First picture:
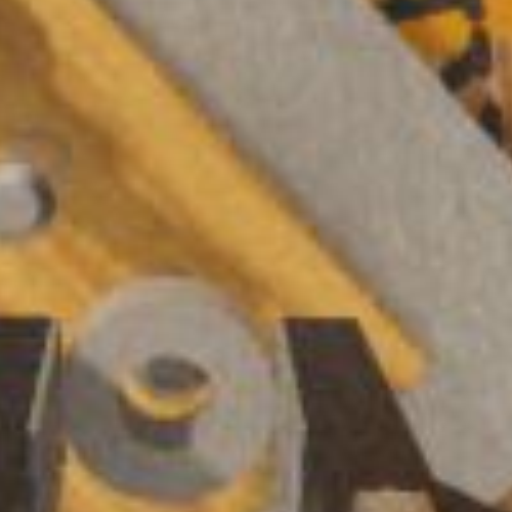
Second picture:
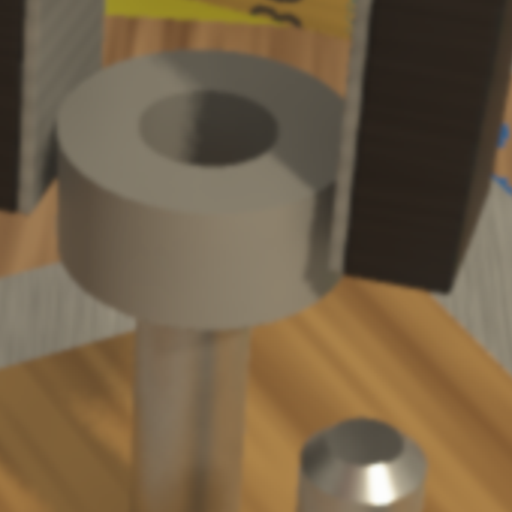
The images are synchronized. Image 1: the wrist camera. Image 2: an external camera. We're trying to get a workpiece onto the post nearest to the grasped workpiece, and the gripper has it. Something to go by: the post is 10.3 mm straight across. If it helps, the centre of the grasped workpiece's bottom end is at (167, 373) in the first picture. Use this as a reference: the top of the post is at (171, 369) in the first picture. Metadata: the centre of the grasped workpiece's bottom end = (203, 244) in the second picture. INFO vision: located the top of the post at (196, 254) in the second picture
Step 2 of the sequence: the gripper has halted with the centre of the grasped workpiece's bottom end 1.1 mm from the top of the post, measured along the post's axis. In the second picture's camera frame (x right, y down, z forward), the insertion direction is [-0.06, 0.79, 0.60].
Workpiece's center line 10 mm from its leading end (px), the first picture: (167, 398)
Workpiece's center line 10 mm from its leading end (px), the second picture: (207, 147)
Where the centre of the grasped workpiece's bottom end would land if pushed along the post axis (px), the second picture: (203, 255)
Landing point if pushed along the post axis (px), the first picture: (167, 370)
